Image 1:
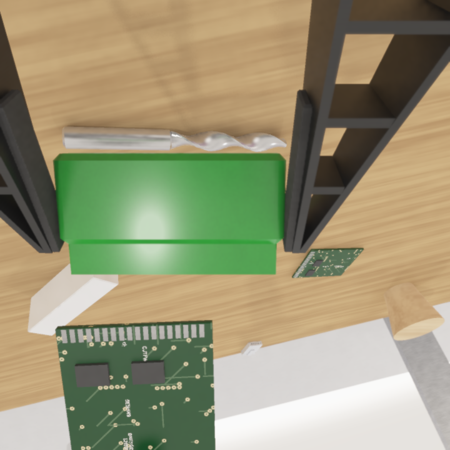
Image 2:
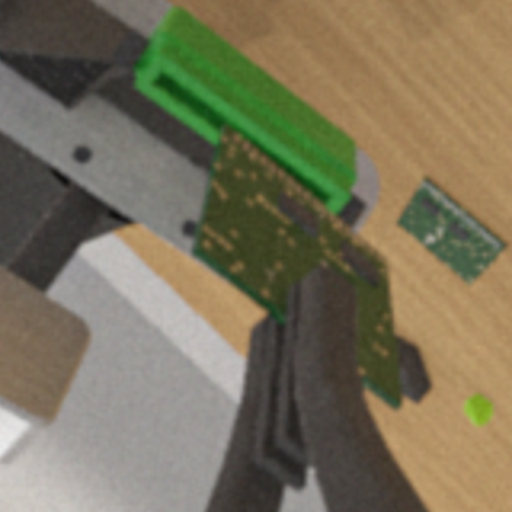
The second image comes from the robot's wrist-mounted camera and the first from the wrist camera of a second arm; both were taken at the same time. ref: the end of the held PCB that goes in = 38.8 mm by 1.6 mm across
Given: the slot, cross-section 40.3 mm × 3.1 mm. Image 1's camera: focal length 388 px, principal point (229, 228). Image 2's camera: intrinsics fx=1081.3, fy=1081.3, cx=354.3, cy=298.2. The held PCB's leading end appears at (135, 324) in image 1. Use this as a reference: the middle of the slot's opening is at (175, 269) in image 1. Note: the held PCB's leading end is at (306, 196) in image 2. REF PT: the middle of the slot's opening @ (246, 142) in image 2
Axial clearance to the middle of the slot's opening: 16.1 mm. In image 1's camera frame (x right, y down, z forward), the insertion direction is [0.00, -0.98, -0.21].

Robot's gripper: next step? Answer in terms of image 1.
Twist the held PCB 3° counterclockwise, as seen from its rear end. Move the held PCB 10.1 mm right and 7.1 mm towards the camera. Then slide it straight in.

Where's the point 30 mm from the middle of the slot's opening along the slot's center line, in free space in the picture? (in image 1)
(179, 385)

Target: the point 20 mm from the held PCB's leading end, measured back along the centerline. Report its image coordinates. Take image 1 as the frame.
(140, 392)

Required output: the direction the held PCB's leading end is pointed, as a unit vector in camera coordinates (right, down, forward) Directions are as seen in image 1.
[-0.01, -0.97, -0.25]

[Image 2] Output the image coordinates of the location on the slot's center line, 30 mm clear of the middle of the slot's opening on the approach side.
(232, 215)

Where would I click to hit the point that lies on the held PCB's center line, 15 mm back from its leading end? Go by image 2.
(305, 233)

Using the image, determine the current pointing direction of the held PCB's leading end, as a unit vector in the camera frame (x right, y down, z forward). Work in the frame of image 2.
[-0.02, -0.49, 0.87]

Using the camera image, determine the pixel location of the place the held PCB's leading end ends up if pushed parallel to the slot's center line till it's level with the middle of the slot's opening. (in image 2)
(309, 159)

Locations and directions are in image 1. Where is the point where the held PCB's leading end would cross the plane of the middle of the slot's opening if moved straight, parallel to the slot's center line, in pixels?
(131, 262)

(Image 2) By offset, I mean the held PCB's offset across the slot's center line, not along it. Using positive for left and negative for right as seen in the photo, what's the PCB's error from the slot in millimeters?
-12.2 mm

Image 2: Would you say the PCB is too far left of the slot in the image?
No
